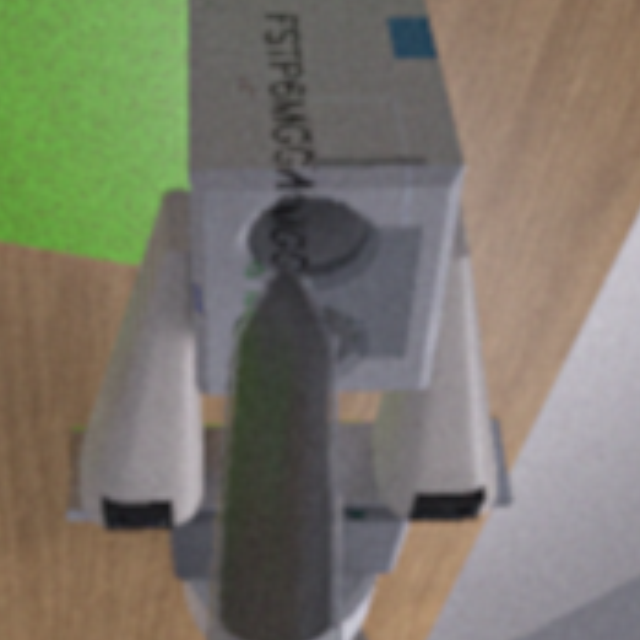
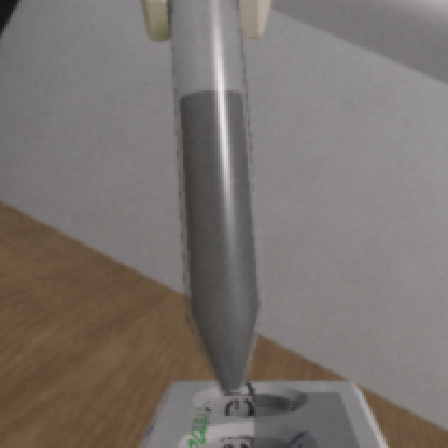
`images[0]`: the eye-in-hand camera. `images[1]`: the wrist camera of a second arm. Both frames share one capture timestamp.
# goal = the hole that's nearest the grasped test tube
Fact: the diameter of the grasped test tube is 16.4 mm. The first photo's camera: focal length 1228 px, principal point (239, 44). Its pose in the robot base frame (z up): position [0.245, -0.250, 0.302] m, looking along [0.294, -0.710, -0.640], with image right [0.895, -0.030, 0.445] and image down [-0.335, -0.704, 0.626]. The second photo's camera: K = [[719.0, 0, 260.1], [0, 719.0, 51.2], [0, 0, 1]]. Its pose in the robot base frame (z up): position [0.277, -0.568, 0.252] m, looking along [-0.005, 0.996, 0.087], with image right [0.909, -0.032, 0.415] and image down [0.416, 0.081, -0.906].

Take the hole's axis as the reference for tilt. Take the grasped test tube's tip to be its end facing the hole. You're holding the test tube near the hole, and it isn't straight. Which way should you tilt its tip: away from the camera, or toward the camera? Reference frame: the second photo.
away
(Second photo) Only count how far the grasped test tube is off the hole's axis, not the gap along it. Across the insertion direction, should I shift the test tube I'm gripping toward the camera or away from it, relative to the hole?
I should shift it away from the camera.
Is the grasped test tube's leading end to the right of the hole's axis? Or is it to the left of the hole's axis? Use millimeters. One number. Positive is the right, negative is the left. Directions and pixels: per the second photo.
-4
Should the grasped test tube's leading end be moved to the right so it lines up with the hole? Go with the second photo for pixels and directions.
Yes
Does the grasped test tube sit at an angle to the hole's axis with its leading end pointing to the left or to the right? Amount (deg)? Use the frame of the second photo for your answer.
Right, 4.7 degrees
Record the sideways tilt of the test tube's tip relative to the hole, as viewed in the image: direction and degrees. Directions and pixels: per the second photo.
Right, 4.7°
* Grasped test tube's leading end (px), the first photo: (285, 275)
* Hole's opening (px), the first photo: (308, 246)
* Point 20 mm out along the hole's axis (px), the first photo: (318, 346)
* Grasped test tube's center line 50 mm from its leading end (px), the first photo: (277, 541)
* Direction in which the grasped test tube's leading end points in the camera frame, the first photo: [0.05, -0.54, 0.84]
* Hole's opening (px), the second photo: (250, 398)
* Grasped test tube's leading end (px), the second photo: (231, 393)
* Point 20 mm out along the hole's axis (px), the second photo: (250, 295)
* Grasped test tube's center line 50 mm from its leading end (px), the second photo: (214, 144)
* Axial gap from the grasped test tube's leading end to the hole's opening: 2 mm
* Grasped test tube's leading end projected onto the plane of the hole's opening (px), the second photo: (231, 405)
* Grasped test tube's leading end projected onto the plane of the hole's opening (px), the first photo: (284, 265)
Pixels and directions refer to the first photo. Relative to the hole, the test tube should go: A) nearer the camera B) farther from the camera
A
